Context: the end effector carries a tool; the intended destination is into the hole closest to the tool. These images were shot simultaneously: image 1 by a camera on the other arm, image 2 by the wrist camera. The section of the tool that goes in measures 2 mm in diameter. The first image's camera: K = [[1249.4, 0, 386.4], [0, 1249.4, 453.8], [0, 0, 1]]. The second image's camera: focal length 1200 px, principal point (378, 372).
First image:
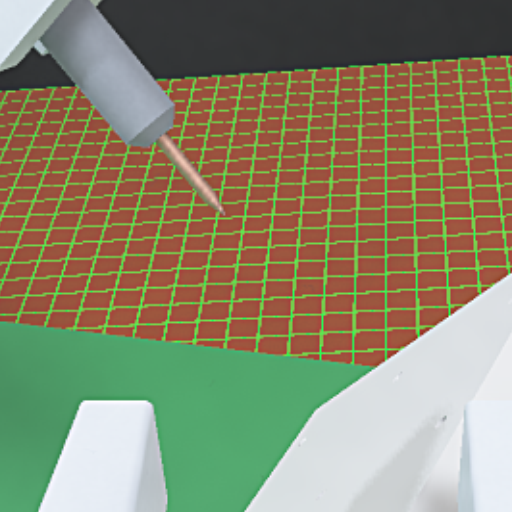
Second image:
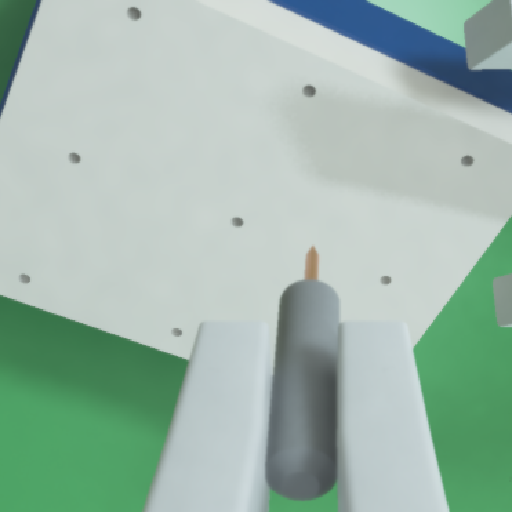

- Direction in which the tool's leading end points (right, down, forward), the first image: [0.62, 0.74, 0.27]
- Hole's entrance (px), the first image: (440, 422)
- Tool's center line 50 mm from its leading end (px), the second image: (300, 478)

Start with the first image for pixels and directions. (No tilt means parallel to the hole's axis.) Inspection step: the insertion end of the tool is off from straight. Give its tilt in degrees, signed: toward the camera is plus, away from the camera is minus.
-2°

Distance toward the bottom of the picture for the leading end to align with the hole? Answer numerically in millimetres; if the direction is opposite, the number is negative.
-0.5
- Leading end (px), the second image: (313, 245)
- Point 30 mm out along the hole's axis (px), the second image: (304, 194)
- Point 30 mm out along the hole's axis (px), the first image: (293, 277)
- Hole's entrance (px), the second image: (309, 91)
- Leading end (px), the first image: (224, 214)
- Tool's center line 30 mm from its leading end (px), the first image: (74, 32)

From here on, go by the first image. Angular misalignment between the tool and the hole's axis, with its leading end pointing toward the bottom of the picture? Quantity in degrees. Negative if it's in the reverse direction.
6

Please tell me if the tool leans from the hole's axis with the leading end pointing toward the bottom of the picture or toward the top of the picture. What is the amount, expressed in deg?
Down, 6°
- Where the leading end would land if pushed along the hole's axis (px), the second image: (318, 90)
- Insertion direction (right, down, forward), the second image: [-0.02, -0.70, 0.71]
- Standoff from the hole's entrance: 42.8 mm
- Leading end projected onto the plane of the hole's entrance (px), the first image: (440, 426)

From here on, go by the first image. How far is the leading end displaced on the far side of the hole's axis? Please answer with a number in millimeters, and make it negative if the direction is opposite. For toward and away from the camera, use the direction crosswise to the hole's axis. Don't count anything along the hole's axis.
-1.6

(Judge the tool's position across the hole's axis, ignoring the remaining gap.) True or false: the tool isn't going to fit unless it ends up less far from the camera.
False
